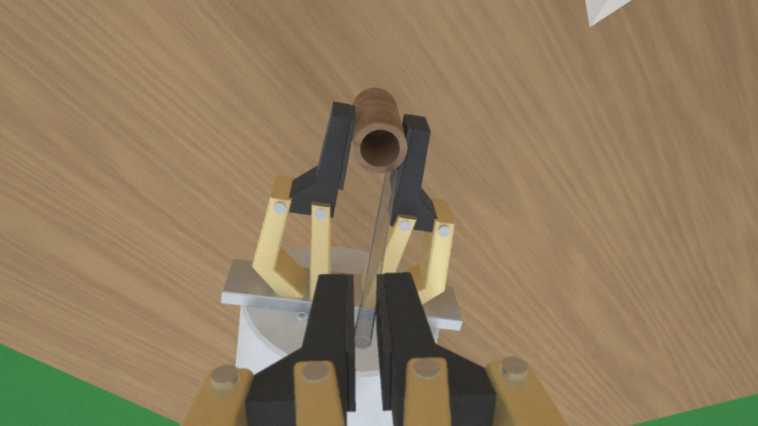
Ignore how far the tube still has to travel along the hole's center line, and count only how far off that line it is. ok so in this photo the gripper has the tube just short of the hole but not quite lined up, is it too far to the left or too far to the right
too far to the right
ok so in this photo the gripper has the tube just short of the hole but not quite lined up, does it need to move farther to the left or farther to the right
farther to the left
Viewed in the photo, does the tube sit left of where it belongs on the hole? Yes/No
No
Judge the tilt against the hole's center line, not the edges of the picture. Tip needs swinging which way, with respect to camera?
Away from the camera.
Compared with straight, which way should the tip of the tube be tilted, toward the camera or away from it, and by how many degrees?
Away from the camera, 2.1°
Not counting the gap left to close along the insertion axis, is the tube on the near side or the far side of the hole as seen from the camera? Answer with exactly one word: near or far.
far
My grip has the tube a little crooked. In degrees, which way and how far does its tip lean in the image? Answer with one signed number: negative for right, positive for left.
-9.2°
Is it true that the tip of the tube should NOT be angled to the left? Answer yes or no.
no
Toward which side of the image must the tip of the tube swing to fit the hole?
Left
